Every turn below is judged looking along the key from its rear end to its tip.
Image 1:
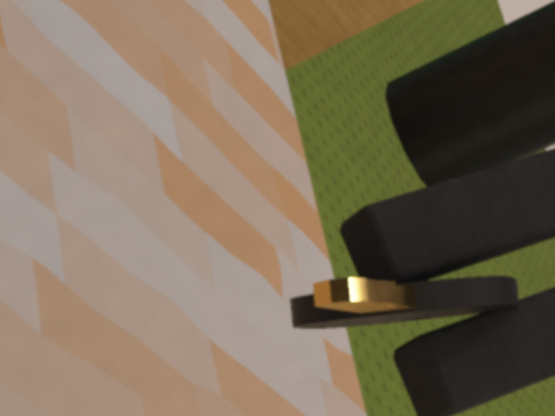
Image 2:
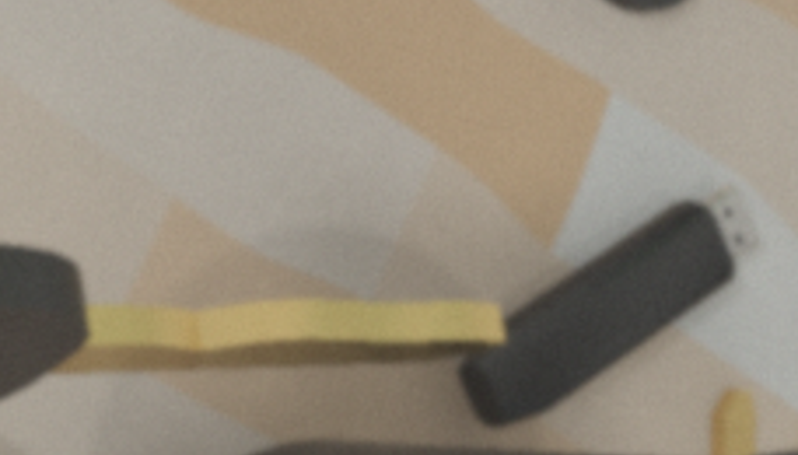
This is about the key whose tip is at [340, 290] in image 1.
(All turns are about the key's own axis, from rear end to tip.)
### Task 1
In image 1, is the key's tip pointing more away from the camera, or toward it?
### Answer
Toward
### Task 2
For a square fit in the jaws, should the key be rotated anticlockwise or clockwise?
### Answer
Clockwise
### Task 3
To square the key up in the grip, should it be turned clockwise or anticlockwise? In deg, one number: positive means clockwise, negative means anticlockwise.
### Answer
18
